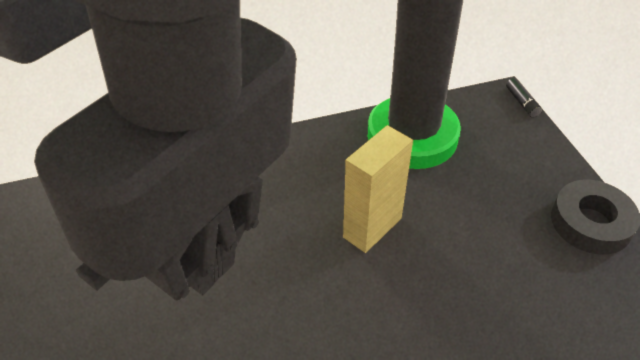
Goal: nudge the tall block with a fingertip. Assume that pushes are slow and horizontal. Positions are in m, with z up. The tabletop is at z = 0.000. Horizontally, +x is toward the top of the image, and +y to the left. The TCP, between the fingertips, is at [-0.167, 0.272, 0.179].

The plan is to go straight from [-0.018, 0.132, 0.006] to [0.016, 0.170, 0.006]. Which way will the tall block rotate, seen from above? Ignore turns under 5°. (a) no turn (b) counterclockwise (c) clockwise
b
